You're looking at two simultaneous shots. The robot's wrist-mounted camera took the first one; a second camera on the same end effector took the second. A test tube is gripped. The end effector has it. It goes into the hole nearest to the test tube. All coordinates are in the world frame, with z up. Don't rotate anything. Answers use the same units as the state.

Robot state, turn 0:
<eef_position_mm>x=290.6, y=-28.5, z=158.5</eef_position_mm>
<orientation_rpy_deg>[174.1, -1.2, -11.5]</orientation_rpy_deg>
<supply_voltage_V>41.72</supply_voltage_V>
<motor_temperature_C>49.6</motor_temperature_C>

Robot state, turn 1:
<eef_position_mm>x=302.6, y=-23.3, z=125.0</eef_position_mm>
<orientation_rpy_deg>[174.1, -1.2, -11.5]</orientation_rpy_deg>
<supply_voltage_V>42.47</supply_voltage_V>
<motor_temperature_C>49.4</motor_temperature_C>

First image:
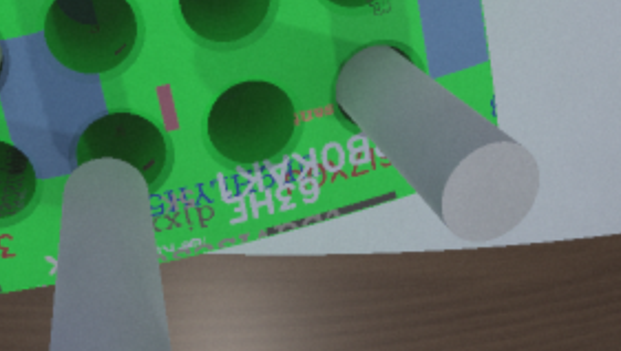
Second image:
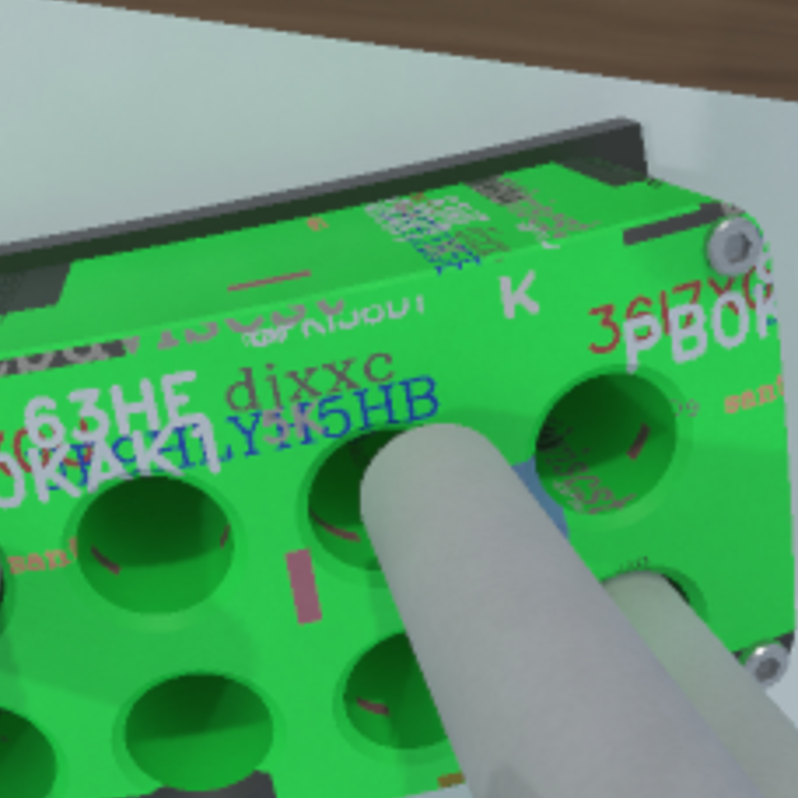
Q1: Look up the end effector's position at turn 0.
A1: x=290.6, y=-28.5, z=158.5
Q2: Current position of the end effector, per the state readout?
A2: x=302.6, y=-23.3, z=125.0
